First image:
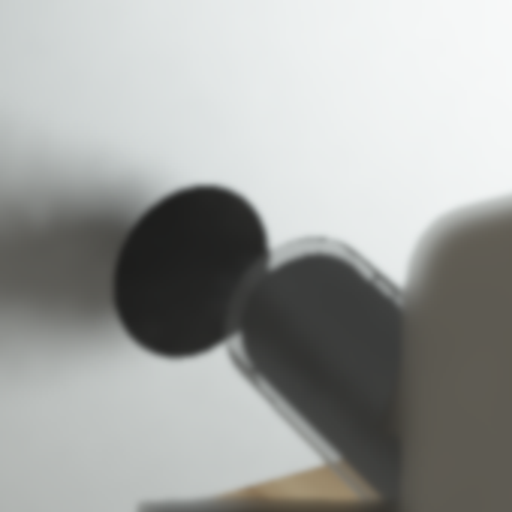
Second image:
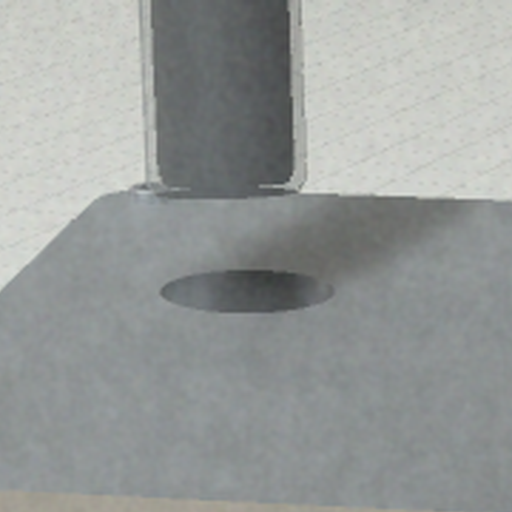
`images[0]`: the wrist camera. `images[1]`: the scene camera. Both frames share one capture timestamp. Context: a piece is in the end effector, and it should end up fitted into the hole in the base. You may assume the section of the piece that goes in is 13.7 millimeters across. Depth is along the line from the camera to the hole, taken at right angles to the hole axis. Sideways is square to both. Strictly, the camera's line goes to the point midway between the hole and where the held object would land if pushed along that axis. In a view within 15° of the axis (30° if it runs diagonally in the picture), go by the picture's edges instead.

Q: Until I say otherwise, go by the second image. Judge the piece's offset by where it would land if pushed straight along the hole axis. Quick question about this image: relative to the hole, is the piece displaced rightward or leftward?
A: It's displaced leftward.

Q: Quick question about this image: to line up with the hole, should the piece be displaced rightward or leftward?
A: It should be displaced rightward.

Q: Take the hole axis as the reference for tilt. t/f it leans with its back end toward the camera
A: false

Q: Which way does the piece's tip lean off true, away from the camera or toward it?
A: Toward

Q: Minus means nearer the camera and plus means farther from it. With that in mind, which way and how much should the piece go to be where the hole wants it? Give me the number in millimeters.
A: +3.9 mm

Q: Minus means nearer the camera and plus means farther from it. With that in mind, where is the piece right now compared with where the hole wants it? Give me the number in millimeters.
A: -3.9 mm

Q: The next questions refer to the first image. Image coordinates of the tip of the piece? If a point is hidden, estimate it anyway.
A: (296, 311)

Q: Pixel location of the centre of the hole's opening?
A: (193, 272)

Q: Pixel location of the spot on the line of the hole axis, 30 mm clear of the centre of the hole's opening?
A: (402, 401)

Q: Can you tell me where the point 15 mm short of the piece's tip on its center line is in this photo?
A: (381, 389)

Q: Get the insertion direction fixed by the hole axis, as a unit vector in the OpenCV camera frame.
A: [-0.52, -0.41, 0.75]

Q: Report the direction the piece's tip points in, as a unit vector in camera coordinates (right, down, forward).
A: [-0.40, -0.49, 0.78]

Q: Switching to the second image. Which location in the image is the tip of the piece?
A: (226, 193)

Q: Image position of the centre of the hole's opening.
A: (248, 291)

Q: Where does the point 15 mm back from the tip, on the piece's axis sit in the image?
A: (220, 13)

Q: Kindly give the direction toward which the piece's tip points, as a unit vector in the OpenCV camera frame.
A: [0.02, 0.98, 0.22]

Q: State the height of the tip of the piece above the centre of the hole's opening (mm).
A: 9.5 mm

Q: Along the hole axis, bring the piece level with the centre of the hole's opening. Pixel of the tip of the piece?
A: (228, 302)

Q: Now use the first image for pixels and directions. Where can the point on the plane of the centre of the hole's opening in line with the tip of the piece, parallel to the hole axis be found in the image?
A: (235, 274)
